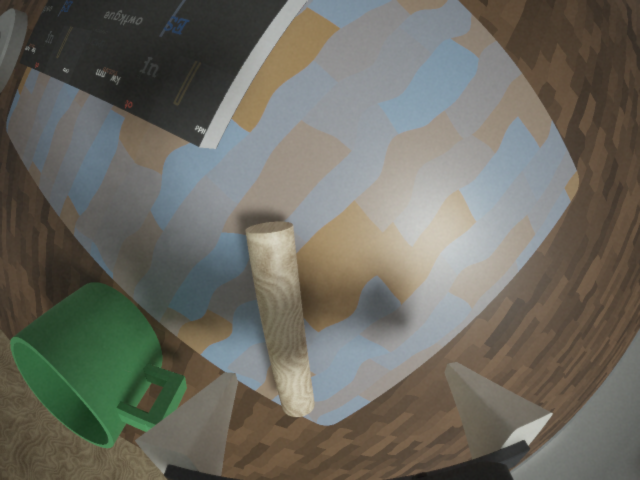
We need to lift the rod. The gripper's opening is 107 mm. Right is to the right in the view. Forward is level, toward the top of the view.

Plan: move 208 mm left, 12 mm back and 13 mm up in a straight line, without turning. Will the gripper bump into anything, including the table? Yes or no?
Yes
